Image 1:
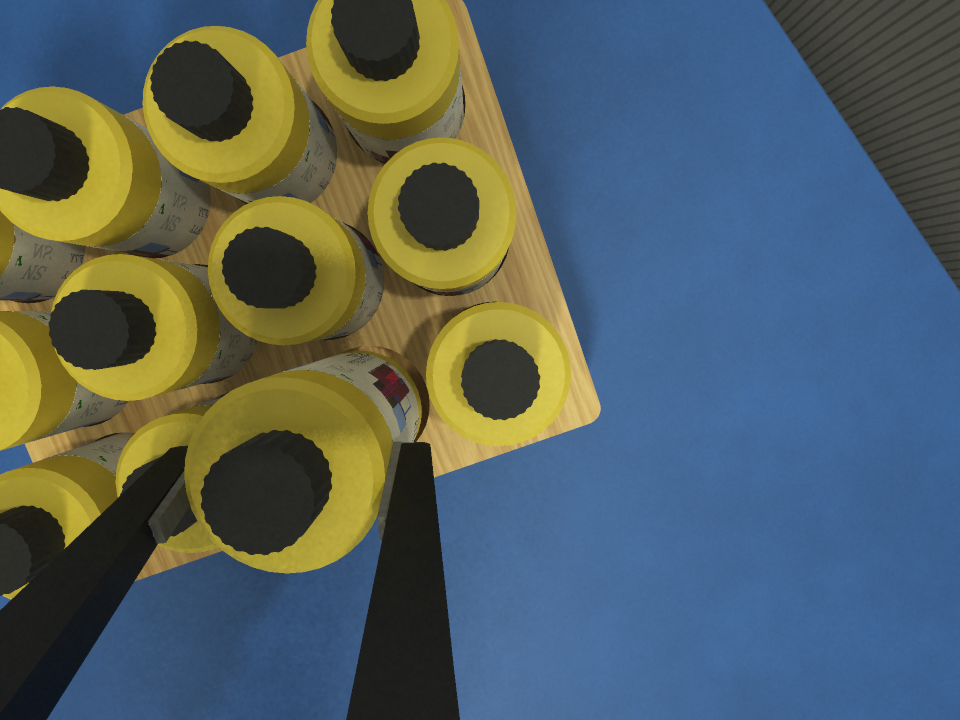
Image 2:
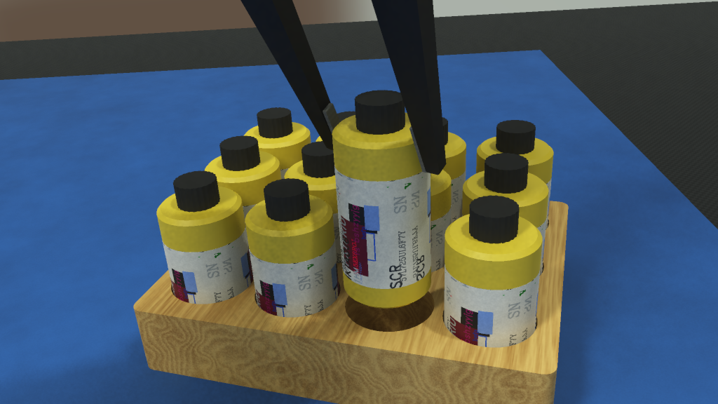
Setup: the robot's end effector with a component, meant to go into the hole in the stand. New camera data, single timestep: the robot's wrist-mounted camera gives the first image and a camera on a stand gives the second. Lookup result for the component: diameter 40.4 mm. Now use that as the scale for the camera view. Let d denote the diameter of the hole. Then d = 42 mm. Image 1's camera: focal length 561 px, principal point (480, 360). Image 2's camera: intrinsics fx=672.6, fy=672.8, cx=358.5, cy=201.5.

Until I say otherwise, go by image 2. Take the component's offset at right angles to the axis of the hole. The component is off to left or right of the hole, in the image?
Left
